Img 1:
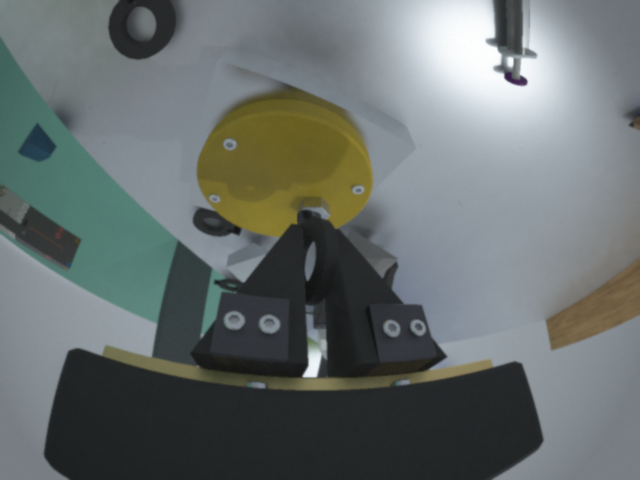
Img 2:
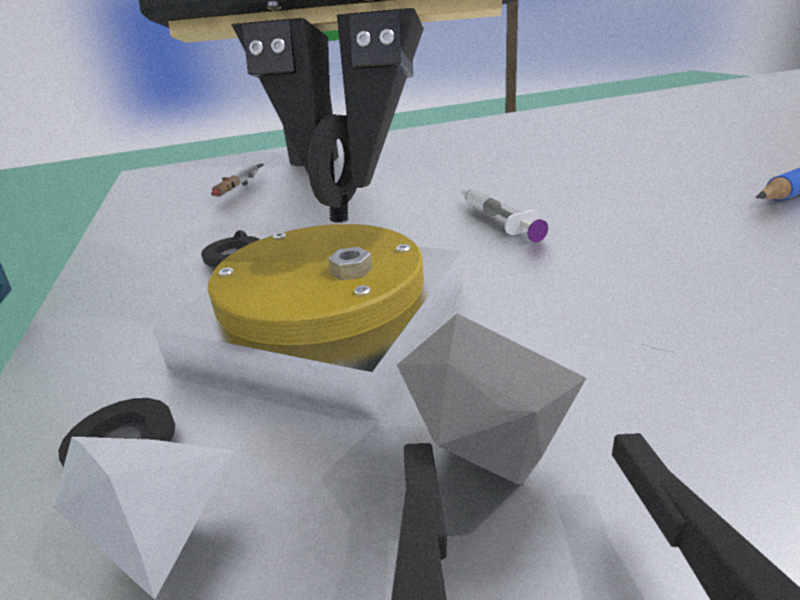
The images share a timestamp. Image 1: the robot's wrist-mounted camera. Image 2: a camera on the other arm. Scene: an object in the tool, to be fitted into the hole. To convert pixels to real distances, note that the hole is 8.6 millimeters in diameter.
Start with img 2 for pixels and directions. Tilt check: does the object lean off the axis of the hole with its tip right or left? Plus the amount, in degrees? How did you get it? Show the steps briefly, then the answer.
Tip at x=339, y=220
30 mm back along its center line: x=336, y=144
If it were straight, that would be at x=328, y=145
The difference has a component of 8.3 px right
At about 2.64 px/mm, that's 8.3 / 2.64 = 3.1 mm
Its tail end leans asin(3.1 / 30) = 6° that way, so its tip points left
So: 6° left

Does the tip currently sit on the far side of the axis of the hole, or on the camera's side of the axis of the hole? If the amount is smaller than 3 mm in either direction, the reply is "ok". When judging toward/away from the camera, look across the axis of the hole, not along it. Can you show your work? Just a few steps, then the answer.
Img 2: tip at x=339, y=220, hole at x=349, y=255
Img 1: tip at x=305, y=214, hole at x=313, y=216
Let g be the gap along the axis, d the offset away from img 2's camera, and s the offset to the right in img 2
s ≈ -2.0 mm
In img 2 it looks 14.6 mm out along the axis: 0.91 g + 0.41 d = 14.6
In img 1 it looks -0.9 mm out along the axis: 0.8 g - 0.6 d - 0.06 s = -0.9
Solving: g = 9.5 mm, d = 14.4 mm
So: Far side

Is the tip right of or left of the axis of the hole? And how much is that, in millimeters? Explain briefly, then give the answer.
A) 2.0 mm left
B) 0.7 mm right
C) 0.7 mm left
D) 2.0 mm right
Tip at x=339, y=220, hole at x=349, y=255
Gap along the axis ≈ 9.5 mm
Pushed straight in, it lands at x=342, y=241
Its miss has a component of 5.0 px left
Scale that way ≈ 2.49 px/mm
Offset = 5.0 / 2.49 = 2.0 mm
So: A

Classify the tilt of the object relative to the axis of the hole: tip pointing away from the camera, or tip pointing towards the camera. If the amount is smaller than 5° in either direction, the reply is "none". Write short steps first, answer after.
If it were straight, the object would be seen about 70° from end-on
It's seen about 72° from end-on
Its tail end leans 72 - 70 = 2° away from the camera, so its tip points towards the camera
So: none
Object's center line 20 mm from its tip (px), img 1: x=309, y=253
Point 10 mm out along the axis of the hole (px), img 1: x=313, y=233
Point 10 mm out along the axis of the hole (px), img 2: x=346, y=231
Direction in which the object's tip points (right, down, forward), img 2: [-0.02, 0.89, 0.45]
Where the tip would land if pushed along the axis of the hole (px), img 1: x=306, y=198

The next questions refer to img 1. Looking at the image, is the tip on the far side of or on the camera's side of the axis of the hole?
Camera's side

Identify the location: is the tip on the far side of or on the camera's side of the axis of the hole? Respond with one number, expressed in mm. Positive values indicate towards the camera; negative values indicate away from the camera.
+14.2
